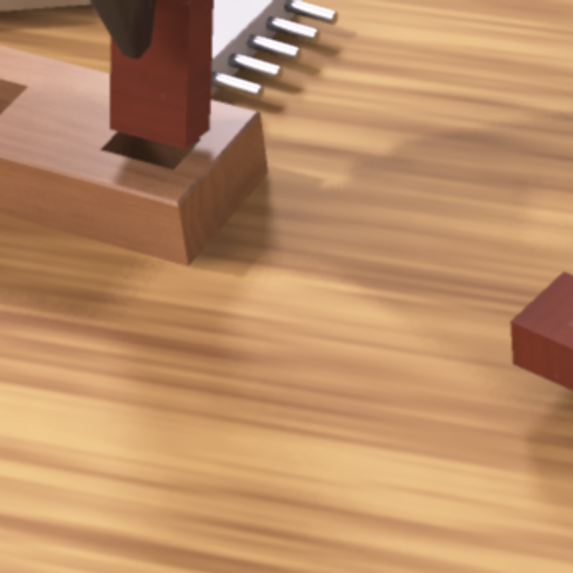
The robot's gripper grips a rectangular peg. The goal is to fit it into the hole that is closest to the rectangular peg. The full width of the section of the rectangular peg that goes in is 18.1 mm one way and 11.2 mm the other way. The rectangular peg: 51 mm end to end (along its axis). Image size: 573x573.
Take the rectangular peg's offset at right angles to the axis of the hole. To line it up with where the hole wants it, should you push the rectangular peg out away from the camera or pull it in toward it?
Push out

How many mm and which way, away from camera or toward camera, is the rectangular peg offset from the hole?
1.0 mm toward the camera.

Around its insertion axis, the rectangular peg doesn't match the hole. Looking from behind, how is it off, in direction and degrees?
Counter-clockwise by 3.5°

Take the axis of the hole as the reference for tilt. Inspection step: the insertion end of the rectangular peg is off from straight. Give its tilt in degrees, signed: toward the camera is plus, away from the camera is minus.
11.4°

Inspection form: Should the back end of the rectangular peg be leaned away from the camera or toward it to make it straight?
The back end should be leaned 11.4° toward the camera.

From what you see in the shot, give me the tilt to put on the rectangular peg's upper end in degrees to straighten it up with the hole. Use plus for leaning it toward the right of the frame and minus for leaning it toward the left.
-9.7°

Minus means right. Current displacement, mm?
-2.4 mm

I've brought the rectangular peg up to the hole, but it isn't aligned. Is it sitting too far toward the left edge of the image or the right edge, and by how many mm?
The right edge, 2.4 mm
